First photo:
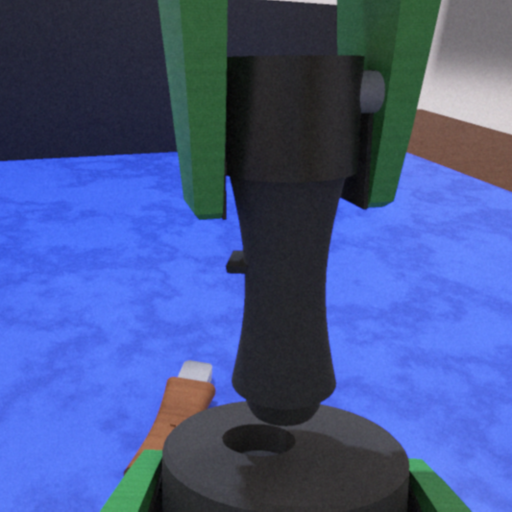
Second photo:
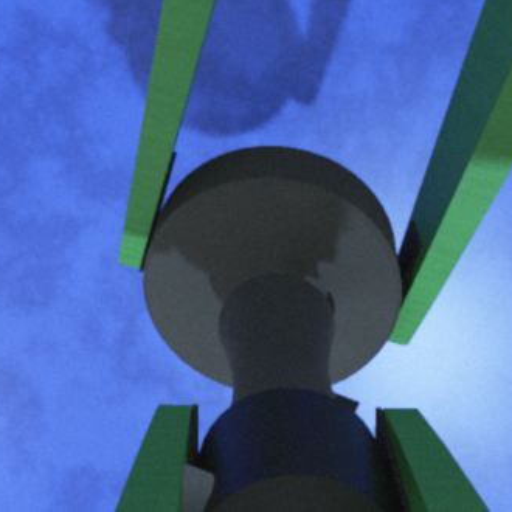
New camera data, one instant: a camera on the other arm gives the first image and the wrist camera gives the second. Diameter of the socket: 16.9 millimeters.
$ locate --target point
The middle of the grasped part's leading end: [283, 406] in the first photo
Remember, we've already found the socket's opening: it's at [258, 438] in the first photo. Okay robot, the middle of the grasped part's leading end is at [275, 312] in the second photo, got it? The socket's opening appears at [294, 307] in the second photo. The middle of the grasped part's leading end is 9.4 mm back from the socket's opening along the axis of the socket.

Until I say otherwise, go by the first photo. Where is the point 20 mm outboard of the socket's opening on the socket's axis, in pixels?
[261, 354]
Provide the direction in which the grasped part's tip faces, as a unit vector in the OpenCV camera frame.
[0.01, 0.95, 0.31]
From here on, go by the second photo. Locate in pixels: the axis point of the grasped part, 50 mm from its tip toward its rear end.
[288, 461]
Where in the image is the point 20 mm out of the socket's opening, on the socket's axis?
[292, 369]
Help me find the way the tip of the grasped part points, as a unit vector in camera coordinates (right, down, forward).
[0.04, -0.21, 0.98]
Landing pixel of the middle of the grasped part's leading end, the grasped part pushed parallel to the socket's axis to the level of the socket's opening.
[276, 285]
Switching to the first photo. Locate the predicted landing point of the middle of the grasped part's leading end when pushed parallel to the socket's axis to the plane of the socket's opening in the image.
[281, 447]
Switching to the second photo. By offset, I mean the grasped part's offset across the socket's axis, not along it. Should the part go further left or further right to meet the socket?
right
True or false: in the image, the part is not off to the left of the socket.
False
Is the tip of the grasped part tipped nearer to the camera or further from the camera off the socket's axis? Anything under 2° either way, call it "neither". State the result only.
Further
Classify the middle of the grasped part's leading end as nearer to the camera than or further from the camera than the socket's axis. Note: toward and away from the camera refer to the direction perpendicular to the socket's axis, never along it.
Nearer
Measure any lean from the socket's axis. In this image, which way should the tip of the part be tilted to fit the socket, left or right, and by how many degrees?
Right, 4 degrees
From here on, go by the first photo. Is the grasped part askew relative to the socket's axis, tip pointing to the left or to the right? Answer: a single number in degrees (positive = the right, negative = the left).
1
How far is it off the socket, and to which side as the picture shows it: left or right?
5.2 mm to the right
